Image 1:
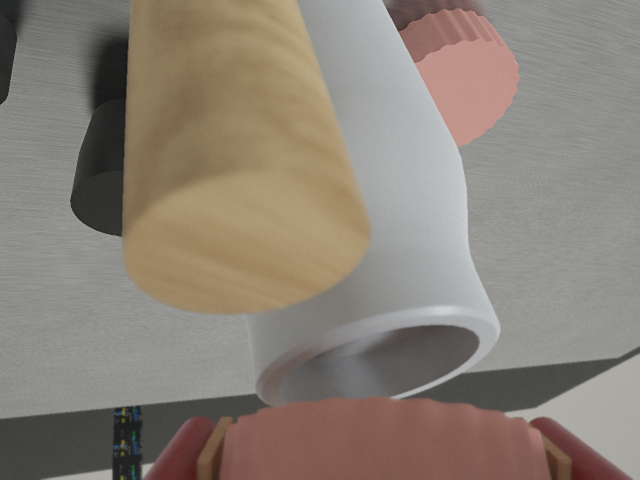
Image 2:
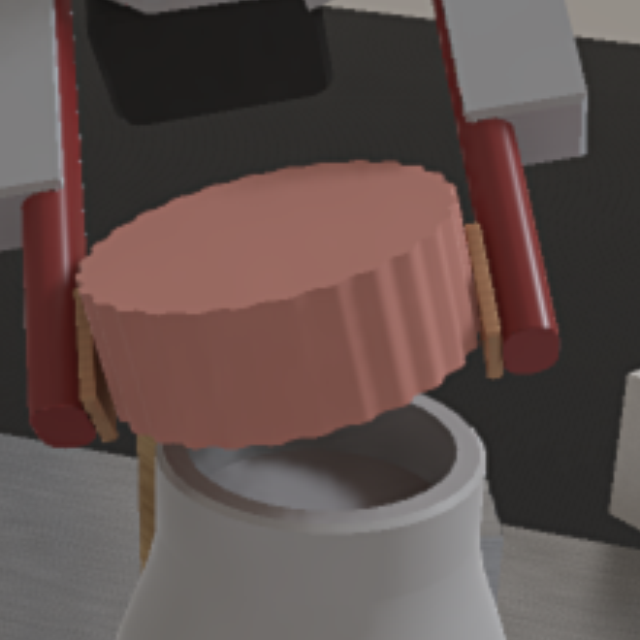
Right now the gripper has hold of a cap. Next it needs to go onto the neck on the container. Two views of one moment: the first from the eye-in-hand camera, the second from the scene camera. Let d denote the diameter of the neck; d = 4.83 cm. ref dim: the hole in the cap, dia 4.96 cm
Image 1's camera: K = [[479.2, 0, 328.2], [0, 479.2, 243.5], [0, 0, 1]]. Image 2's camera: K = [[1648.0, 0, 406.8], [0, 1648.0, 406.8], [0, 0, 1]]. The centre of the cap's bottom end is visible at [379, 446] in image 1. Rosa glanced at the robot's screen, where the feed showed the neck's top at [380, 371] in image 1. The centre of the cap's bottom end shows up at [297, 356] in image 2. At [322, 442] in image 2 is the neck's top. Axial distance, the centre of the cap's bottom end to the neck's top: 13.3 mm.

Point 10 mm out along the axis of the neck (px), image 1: [395, 424]
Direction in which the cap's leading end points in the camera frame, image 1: [0.04, -0.81, 0.58]
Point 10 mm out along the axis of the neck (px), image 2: [325, 381]
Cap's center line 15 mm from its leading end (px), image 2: [273, 260]
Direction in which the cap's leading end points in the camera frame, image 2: [0.19, 0.88, 0.44]
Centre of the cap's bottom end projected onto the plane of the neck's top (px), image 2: [294, 438]
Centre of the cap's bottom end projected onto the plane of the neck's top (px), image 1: [360, 374]

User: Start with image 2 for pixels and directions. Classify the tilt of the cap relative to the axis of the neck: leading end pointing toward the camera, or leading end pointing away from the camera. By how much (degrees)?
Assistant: Toward, 1 degree

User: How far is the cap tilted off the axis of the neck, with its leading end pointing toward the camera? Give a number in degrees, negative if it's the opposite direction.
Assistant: 1

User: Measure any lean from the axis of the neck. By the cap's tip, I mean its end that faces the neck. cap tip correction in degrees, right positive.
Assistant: -14

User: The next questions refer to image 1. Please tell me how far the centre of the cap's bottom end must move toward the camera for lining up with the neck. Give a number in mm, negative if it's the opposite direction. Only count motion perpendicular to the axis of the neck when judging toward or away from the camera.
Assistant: -1.8

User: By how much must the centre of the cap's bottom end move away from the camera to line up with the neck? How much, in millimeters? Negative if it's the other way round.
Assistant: 1.8
